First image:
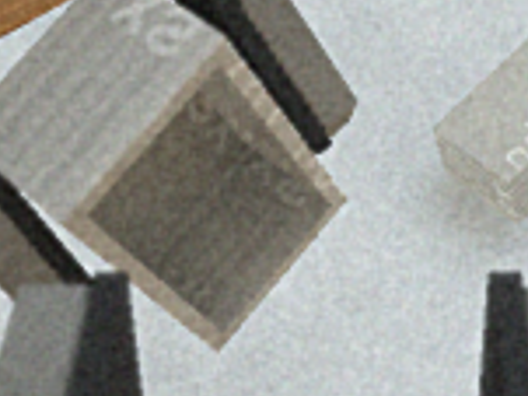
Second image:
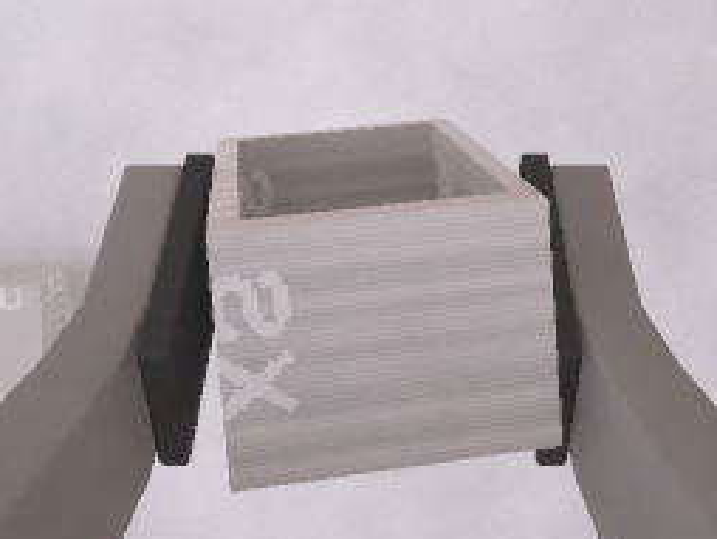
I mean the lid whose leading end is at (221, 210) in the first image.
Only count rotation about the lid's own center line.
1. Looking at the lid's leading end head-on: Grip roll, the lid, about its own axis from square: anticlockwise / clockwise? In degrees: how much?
9° anticlockwise
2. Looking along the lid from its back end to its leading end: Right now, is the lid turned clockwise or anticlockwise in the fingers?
Clockwise
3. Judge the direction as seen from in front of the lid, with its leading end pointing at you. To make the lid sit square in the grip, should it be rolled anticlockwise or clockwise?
Clockwise
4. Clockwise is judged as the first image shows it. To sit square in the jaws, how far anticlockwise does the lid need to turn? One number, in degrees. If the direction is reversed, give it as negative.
-9
